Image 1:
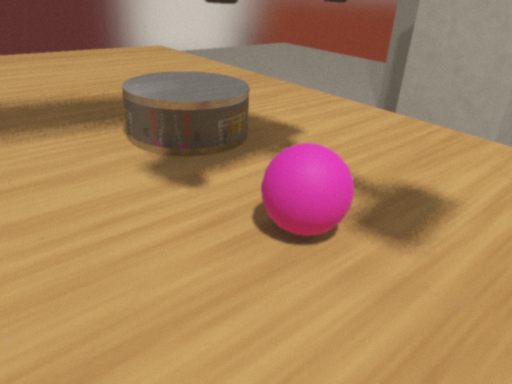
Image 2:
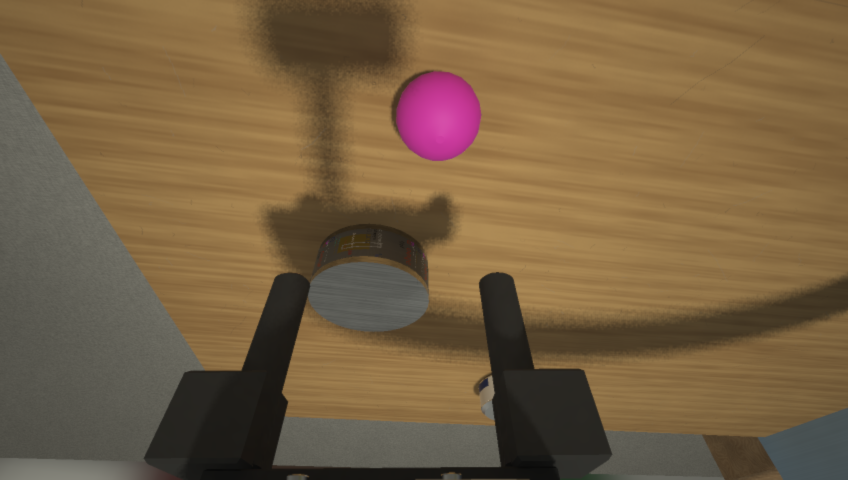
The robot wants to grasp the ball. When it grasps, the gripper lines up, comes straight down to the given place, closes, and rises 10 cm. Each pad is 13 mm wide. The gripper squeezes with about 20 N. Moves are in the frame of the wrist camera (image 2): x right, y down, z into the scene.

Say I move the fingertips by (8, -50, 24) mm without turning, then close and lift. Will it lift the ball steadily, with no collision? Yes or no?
No
